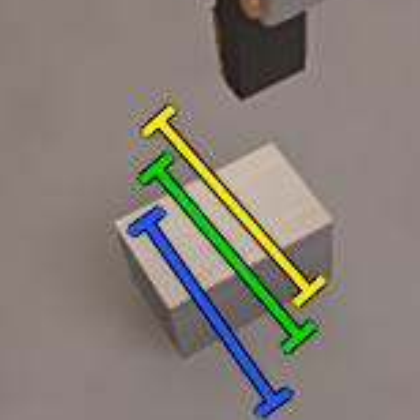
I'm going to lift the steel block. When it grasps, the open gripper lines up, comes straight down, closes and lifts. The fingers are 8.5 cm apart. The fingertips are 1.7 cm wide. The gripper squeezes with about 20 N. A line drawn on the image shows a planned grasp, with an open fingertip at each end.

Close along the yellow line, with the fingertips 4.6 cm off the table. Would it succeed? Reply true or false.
false
